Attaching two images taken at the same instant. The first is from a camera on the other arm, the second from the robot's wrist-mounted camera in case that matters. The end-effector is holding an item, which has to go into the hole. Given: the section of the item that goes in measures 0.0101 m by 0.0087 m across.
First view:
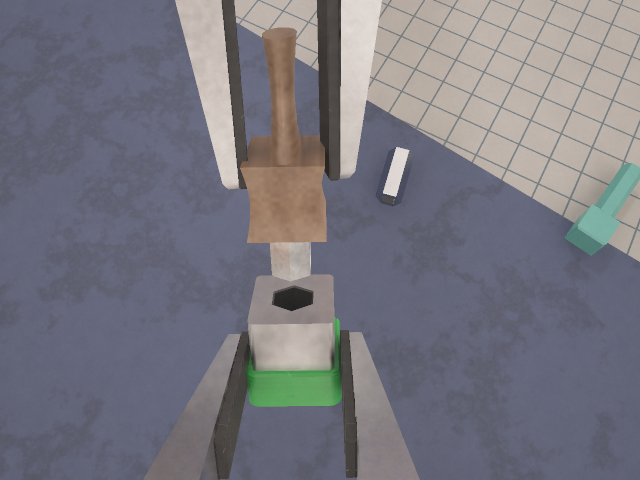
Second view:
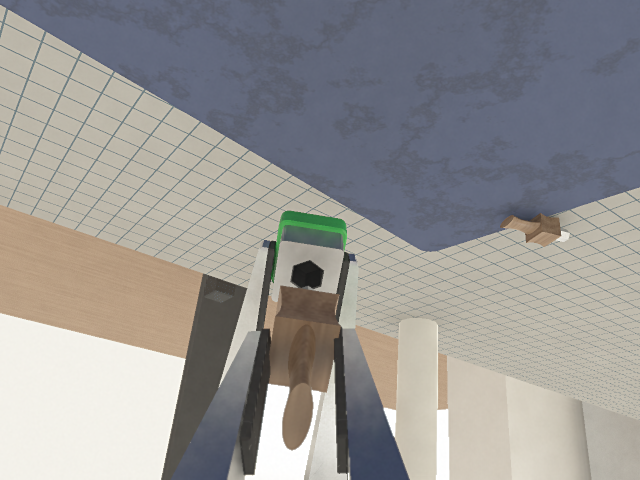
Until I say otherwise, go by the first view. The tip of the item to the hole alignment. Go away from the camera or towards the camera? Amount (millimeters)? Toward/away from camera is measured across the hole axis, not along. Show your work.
The first view: leading end at (291, 270), hole at (292, 297)
The second view: leading end at (305, 299), hole at (307, 276)
Let g be the gap along the axis, d the offset away from the first view's camera, and s the offset to the right in the first view
s ≈ 0.1 mm
In the first view it looks 6.3 mm out along the axis: 0.84 g + 0.55 d = 6.3
In the second view it looks 7.0 mm out along the axis: 0.45 g - 0.9 d + 0.01 s = 7.0
Solving: g = 9.5 mm, d = -3.0 mm
=> 3.0 mm away
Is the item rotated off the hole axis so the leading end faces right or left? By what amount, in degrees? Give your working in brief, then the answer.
Leading end at (291, 270)
50 mm back along its center line: (280, 42)
If it were straight, that would be at (279, 42)
The difference has a component of 0.1 px right
At about 5.3 px/mm, that's 0.1 / 5.3 = 0.0 mm
Its back end leans asin(0.0 / 50) = 0° that way
=> 0°
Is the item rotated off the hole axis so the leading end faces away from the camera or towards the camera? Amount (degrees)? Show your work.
Leading end at (291, 270)
50 mm back along its center line: (280, 42)
If it were straight, that would be at (279, 42)
The difference has a component of 0.0 px towards the camera
At about 0.73 px/mm, that's 0.0 / 0.73 = 0.0 mm
Its back end leans asin(0.0 / 50) = 0° that way
=> 0°
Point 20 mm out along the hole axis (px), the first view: (289, 223)
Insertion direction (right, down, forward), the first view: [0.02, 0.89, 0.46]
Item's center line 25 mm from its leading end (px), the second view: (302, 346)
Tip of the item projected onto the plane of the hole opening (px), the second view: (306, 285)
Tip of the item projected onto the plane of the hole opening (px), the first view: (293, 304)
